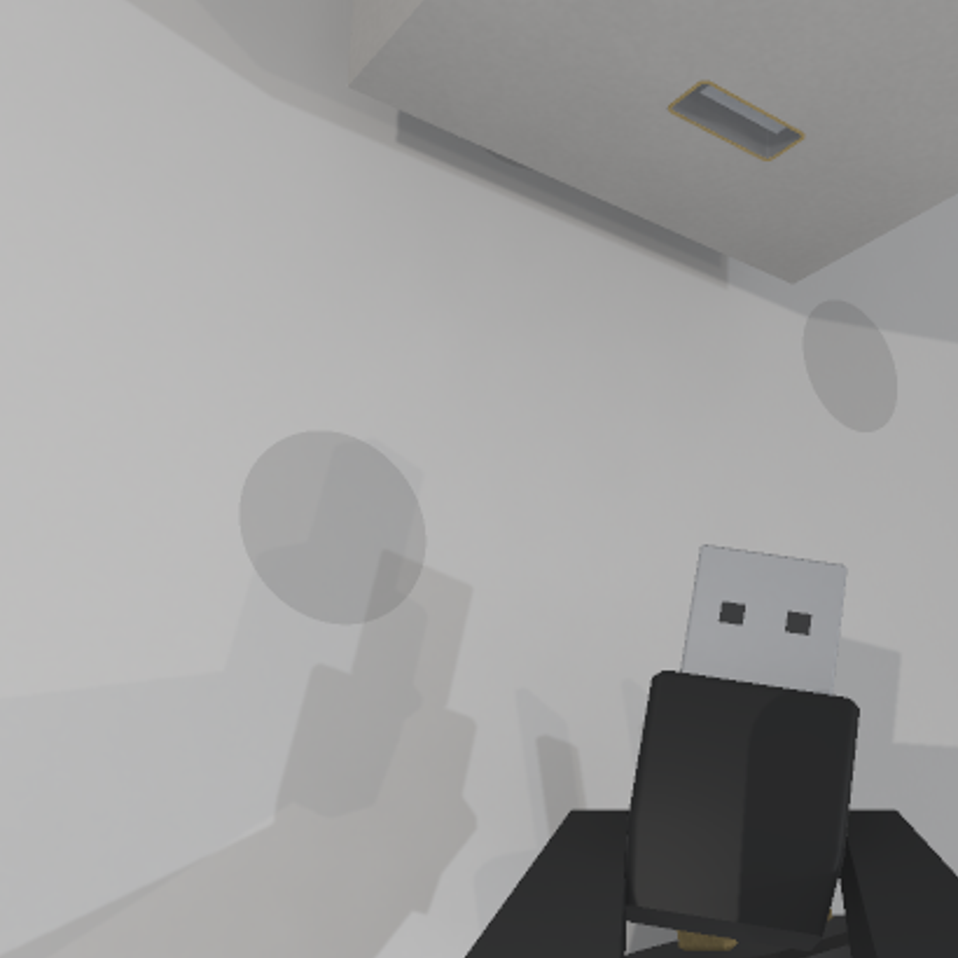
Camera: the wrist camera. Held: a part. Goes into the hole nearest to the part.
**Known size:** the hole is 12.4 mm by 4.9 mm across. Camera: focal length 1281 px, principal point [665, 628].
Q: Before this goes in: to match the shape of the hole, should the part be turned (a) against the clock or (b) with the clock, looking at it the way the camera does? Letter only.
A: b
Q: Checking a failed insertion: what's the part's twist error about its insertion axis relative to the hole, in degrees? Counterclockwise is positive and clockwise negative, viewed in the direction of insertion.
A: 39°
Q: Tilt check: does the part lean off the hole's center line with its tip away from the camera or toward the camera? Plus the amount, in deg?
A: away, 8°
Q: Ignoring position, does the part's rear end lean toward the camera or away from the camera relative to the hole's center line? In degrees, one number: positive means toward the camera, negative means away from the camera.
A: 8
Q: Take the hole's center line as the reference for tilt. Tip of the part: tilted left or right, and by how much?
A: Right by 8°
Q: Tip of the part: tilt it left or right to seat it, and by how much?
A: Left by 8°
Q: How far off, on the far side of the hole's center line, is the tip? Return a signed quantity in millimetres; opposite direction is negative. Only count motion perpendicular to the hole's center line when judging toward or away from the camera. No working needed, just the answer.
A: -2.8
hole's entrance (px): [737, 122]
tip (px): [771, 564]
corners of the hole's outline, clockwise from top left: [669, 108], [704, 81], [803, 135], [767, 159]
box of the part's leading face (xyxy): [698, 542, 848, 586]
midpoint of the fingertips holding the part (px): [732, 826]
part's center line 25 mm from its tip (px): [730, 864]
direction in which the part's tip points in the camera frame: [0.16, -0.92, 0.36]
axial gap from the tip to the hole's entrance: 43.8 mm
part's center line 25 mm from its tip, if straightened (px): [778, 873]
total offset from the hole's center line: 3.6 mm
